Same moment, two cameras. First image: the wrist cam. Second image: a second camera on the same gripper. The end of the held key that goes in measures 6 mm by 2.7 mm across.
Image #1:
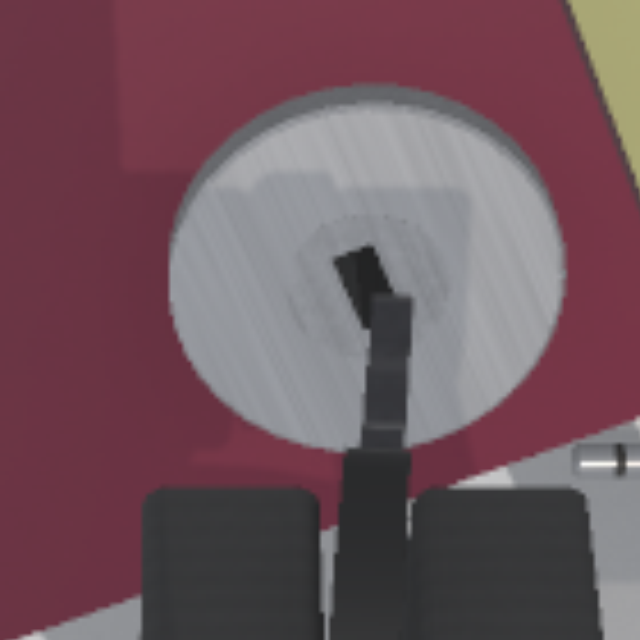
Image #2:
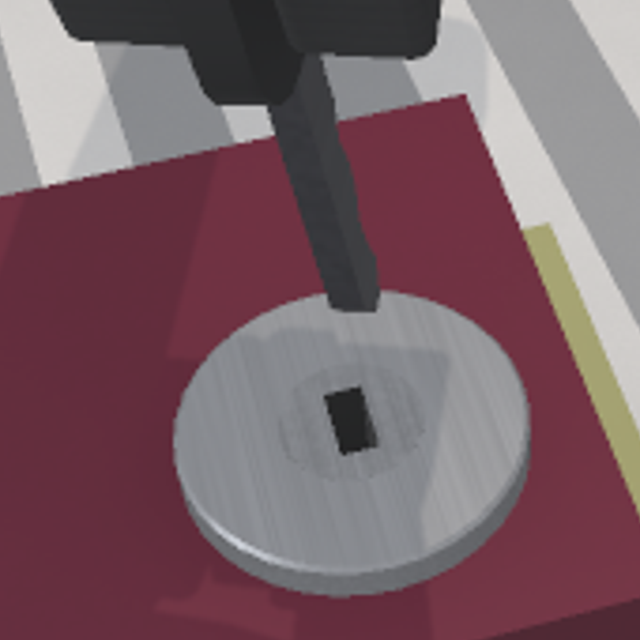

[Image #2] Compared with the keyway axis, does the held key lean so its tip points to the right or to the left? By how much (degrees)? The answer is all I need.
right, 6 degrees

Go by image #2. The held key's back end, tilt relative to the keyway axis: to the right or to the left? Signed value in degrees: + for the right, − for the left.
-6

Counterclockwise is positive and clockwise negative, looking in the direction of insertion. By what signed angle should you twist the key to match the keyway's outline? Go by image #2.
+23°

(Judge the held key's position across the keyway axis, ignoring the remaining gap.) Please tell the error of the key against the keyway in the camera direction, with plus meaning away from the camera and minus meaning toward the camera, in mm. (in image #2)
+3.6 mm

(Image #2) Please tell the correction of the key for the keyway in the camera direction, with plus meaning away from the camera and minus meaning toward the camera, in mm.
-3.6 mm

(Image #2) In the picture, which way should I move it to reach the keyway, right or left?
left

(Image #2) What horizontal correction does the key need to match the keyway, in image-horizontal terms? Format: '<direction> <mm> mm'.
left 2.0 mm
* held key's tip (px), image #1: (393, 306)
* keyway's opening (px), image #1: (367, 287)
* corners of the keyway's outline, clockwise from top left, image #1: (330, 258), (372, 243), (404, 315), (363, 330)
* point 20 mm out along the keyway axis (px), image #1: (386, 430)
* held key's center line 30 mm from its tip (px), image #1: (374, 564)
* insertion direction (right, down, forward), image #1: [-0.02, -0.52, 0.85]
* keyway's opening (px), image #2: (351, 420)
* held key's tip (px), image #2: (361, 303)
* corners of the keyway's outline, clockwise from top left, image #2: (323, 395), (361, 386), (380, 446), (341, 456)
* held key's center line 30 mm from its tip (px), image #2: (277, 21)
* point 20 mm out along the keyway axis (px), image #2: (328, 255)
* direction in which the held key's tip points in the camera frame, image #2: [0.15, 0.63, 0.76]
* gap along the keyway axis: 10.1 mm
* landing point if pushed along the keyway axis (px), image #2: (371, 383)
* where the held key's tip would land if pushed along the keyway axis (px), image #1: (383, 238)

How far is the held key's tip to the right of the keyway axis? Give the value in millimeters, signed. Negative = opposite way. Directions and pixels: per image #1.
1.6

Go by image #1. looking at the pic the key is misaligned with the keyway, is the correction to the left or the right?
to the left
